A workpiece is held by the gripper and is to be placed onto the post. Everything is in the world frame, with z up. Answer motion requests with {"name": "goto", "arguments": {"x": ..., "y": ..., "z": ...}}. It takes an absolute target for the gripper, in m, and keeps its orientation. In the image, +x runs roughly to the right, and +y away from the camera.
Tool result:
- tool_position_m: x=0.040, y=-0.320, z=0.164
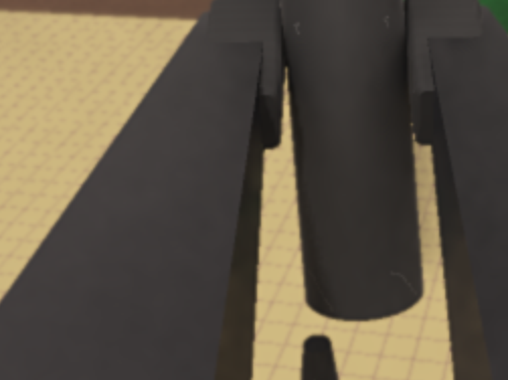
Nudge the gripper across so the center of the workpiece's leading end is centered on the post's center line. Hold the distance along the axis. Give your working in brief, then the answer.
Now at x=0.040, y=-0.320, z=0.164
Move by x=-0.005, y=-0.002, z=0.000
x: 0.040 - 0.005 = 0.035
y: -0.320 - 0.002 = -0.322
z: 0.164 + 0.000 = 0.164
Answer: {"name": "goto", "arguments": {"x": 0.035, "y": -0.322, "z": 0.164}}
